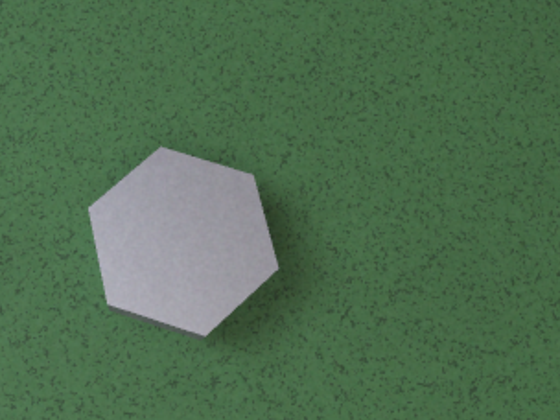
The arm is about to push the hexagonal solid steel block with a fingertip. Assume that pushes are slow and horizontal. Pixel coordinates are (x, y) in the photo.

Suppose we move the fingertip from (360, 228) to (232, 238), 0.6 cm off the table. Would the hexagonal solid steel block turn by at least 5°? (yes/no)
no
